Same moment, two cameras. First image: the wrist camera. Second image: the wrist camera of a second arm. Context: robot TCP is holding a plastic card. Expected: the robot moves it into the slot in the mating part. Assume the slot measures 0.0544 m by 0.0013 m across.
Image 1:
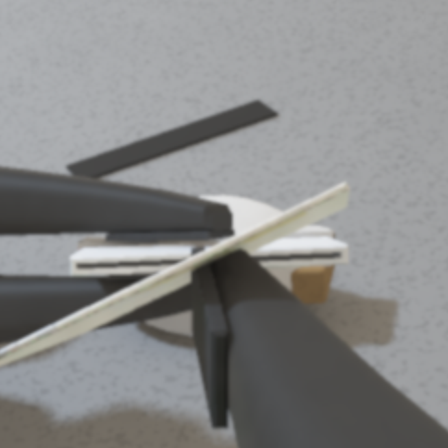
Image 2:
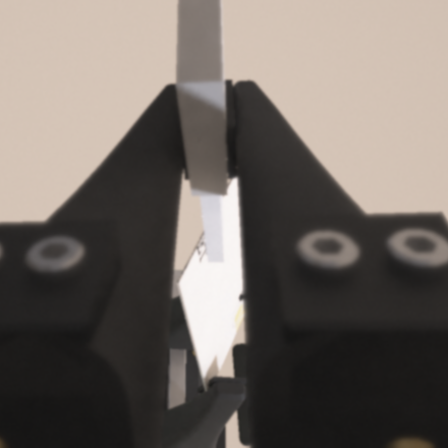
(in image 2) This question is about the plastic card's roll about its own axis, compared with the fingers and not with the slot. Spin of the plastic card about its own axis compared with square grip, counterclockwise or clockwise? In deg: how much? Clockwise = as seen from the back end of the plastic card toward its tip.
counterclockwise, 23°
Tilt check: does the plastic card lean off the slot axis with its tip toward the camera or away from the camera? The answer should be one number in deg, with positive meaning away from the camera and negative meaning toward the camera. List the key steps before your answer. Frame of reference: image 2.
Tip at (216,207)
50 mm back along its center line: (228,289)
If it were straight, that would be at (221,273)
The difference has a component of 17.1 px toward the camera
At about 2.61 px/mm, that's 17.1 / 2.61 = 6.6 mm
Its back end leans asin(6.6 / 50) = 8° that way, so its tip points away from the camera
=> +8
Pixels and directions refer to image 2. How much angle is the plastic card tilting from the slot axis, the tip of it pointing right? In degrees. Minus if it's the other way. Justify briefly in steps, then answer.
Tip at (216,207)
50 mm back along its center line: (228,289)
If it were straight, that would be at (221,273)
The difference has a component of 5.7 px right
At about 2.77 px/mm, that's 5.7 / 2.77 = 2.1 mm
Its back end leans asin(2.1 / 50) = 2° that way, so its tip points left
=> -2
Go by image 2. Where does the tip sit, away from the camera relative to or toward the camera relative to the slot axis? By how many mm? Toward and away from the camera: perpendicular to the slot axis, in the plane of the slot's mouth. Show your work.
Tip at (216,207), slot at (214,163)
Gap along the axis ≈ 24.4 mm
Pushed straight in, it lands at (213,163)
Its miss has a component of 0.0 px away from the camera
Scale that way ≈ 3.16 px/mm
Offset = 0.0 / 3.16 = 0.0 mm
=> 0.0 mm
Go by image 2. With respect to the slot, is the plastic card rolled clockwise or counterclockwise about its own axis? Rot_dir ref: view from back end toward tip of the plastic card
counterclockwise
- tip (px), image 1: (208,270)
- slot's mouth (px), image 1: (206,260)
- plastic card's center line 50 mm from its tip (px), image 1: (170,281)
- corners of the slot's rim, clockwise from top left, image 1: (80,263), (336,252), (336,258), (80,269)
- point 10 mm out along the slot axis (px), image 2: (215,183)
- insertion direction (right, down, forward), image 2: [-0.10, -0.54, -0.83]
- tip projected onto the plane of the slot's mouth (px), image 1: (206,261)
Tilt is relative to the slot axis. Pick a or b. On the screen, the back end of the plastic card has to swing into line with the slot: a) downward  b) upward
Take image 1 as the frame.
a
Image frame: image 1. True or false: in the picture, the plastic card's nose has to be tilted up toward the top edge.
True
